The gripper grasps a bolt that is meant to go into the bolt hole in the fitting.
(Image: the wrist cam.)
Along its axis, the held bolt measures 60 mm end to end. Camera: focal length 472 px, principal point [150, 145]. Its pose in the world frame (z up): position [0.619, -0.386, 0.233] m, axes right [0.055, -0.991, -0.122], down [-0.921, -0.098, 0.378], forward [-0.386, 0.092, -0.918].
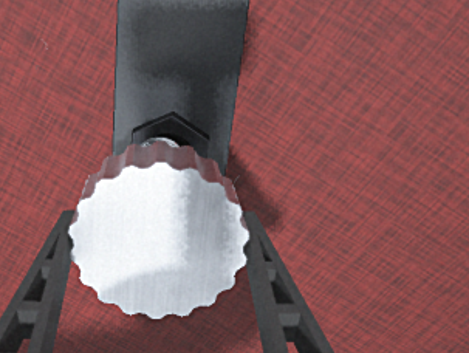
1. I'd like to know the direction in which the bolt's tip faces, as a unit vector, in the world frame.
[-0.04, 0.10, -0.99]
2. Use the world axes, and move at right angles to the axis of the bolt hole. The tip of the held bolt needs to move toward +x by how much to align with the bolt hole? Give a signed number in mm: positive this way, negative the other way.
-0.9
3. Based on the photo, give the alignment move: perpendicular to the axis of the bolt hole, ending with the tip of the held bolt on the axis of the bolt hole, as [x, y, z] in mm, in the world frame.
[-0.9, -3.4, 0.0]
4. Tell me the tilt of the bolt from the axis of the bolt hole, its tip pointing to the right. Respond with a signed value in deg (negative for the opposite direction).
-6
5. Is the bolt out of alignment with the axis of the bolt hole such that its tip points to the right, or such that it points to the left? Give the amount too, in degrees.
left, 6°
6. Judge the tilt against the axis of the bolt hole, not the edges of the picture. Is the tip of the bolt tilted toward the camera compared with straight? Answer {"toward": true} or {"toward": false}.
{"toward": false}
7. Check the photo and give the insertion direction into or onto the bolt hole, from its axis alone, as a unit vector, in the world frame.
[0.00, 0.00, -1.00]
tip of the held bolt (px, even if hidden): [158, 159]
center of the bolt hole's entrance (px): [168, 157]
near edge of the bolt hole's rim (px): [174, 134]
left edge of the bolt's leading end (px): [135, 155]
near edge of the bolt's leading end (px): [163, 138]
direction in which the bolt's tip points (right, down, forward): [0.02, -0.35, 0.94]
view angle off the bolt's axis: 22°
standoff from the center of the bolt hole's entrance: 4.9 mm
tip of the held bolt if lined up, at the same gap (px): [167, 163]
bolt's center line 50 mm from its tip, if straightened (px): [140, 230]
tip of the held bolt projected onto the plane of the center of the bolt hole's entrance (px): [160, 154]
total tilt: 6°
